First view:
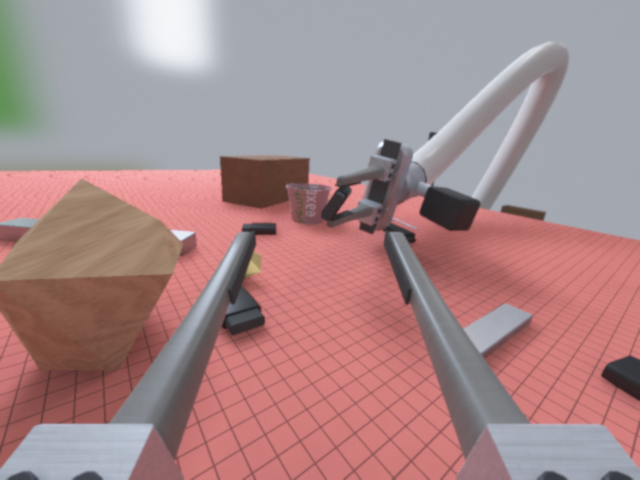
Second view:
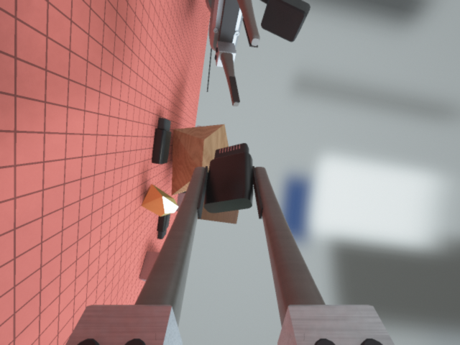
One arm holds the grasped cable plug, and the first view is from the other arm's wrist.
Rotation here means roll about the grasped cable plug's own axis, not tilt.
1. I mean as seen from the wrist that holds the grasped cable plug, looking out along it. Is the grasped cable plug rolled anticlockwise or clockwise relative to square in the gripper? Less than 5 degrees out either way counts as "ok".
anticlockwise
